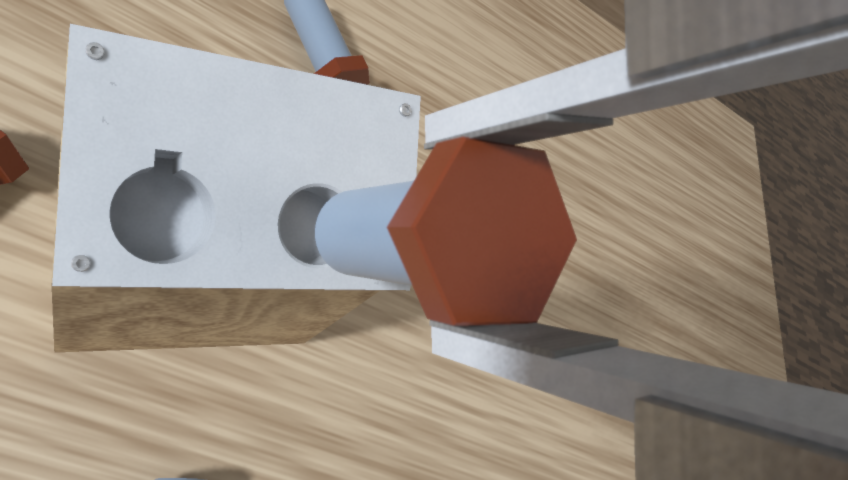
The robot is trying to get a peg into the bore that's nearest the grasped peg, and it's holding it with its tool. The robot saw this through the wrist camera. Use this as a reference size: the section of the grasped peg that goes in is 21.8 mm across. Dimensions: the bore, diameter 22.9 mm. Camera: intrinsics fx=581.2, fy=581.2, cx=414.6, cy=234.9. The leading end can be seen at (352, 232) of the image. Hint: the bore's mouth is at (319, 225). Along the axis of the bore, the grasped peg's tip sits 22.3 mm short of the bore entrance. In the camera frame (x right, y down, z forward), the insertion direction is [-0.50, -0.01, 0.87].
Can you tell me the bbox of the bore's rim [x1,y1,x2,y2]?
[280, 186, 355, 265]
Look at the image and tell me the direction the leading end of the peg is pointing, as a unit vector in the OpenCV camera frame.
[-0.50, -0.01, 0.87]
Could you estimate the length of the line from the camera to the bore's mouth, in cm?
17.1 cm
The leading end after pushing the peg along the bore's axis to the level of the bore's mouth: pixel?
(321, 232)
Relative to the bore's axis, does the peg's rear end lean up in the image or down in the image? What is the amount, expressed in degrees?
0°
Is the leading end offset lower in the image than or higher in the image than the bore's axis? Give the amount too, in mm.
2 mm lower
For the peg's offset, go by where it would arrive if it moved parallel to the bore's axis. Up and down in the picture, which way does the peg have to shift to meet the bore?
Up
